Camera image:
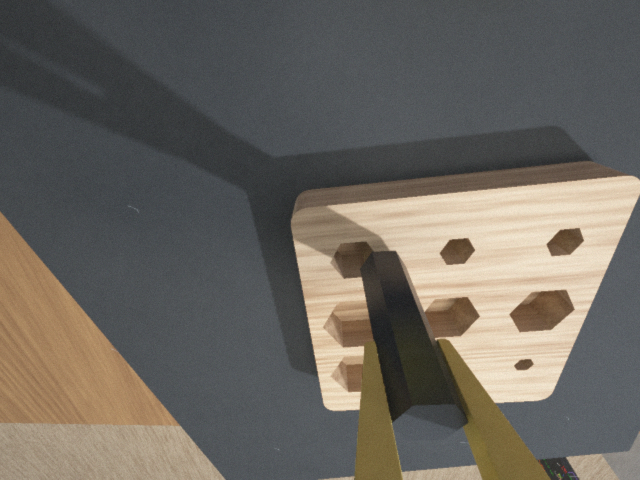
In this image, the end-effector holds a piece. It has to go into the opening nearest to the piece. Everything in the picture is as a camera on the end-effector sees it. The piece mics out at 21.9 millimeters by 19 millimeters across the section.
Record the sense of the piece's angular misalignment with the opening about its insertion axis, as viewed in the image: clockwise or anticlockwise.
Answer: clockwise
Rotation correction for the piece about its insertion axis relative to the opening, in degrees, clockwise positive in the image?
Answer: -3
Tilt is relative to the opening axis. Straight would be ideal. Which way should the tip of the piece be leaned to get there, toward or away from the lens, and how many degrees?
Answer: Away from the lens, 2°
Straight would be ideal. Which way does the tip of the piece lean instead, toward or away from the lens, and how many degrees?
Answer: Toward the lens, 2°
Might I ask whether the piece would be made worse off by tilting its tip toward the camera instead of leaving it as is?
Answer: Yes
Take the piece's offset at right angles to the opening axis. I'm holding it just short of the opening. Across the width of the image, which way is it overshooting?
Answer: To the right.
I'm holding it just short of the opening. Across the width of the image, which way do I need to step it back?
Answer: To the left.
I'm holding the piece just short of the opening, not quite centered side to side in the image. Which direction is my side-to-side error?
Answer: Rightward.
